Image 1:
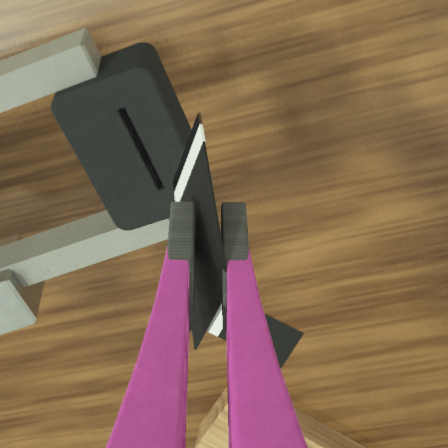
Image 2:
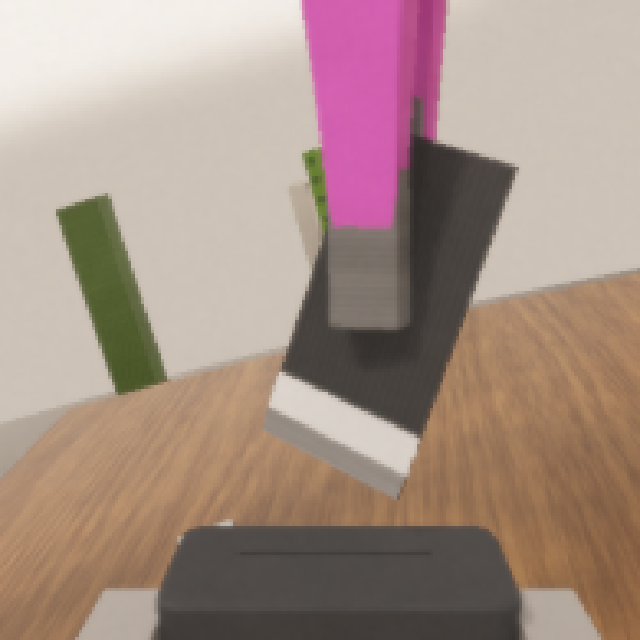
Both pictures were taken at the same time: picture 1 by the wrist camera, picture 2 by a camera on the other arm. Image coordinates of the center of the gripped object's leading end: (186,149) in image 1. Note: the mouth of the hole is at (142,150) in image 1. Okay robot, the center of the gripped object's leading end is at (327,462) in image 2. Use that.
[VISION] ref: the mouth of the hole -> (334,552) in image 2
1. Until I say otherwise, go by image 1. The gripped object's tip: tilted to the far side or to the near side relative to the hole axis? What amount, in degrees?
Near side, 16 degrees
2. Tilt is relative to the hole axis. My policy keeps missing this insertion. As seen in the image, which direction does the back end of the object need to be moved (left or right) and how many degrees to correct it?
Left, 8 degrees
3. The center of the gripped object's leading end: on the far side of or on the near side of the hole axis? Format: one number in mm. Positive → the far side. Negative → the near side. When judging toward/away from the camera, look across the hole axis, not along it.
-7
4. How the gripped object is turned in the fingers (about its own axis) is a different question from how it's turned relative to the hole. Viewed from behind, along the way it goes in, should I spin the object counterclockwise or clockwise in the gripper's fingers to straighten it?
counterclockwise
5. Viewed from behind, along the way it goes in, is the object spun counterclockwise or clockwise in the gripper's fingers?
clockwise
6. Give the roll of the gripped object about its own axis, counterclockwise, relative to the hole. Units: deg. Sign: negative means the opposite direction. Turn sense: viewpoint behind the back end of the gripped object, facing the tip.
-35
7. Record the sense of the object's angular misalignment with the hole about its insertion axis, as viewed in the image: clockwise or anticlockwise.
clockwise
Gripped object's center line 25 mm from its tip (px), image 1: (196,223)
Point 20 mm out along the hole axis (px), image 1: (137,190)
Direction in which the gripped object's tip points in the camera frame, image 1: [-0.13, -0.76, 0.64]
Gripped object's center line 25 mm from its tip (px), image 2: (378,311)
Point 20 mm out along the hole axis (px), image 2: (334,418)
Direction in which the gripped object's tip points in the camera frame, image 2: [-0.31, 0.88, 0.35]
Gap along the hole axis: 9 mm
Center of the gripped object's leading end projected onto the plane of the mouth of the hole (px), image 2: (327,519)
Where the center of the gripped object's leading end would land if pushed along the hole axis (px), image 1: (186,132)
